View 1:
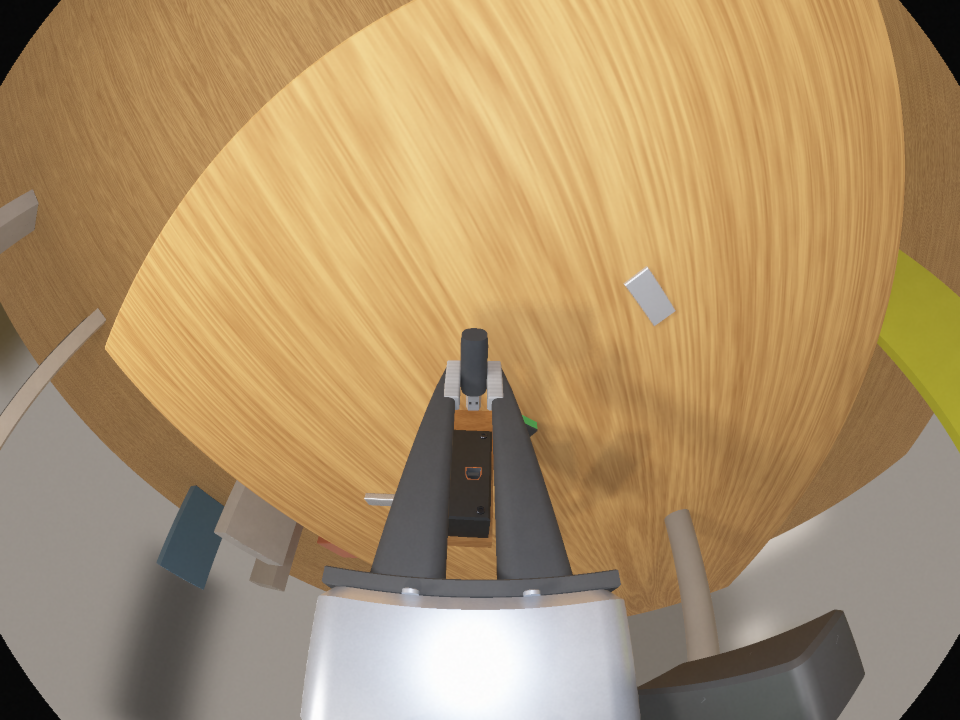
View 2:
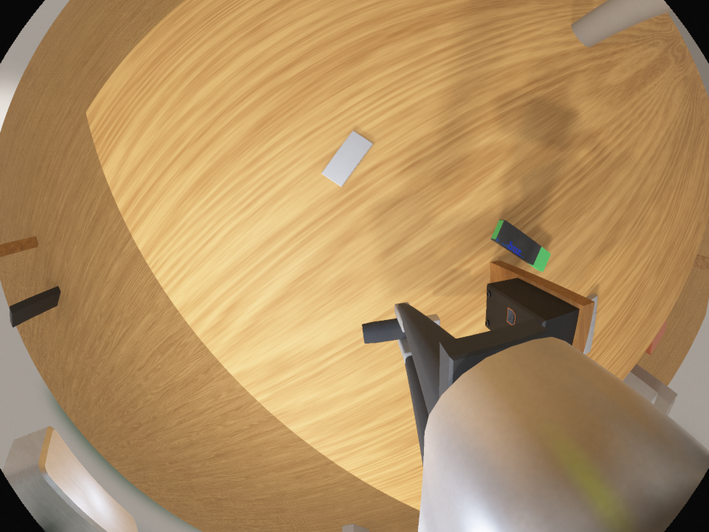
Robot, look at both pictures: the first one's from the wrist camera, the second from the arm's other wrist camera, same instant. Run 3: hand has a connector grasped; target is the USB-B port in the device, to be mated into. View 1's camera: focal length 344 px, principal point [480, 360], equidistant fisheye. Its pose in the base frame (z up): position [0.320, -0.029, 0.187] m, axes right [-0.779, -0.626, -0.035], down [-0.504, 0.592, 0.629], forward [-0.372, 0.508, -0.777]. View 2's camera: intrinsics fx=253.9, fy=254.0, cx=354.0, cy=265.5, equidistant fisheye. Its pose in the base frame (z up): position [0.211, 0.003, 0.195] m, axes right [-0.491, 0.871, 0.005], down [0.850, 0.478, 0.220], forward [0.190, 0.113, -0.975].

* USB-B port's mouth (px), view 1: [473, 473]
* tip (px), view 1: [473, 405]
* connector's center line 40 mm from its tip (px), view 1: [474, 344]
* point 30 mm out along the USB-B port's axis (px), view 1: [473, 443]
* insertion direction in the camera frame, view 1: [-0.02, 0.78, 0.63]
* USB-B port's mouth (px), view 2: [511, 317]
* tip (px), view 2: [438, 321]
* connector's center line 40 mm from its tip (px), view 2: [372, 332]
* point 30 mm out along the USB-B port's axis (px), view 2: [467, 327]
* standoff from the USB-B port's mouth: 42 mm
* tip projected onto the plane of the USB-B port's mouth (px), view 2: [498, 309]
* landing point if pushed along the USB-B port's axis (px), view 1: [472, 452]
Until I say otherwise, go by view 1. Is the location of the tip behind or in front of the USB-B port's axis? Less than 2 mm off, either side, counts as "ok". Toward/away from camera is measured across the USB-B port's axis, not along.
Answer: behind
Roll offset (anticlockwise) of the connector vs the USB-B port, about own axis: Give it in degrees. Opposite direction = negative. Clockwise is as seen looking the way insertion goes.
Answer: +2
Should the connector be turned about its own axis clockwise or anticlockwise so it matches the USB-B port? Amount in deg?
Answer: clockwise, 2 deg
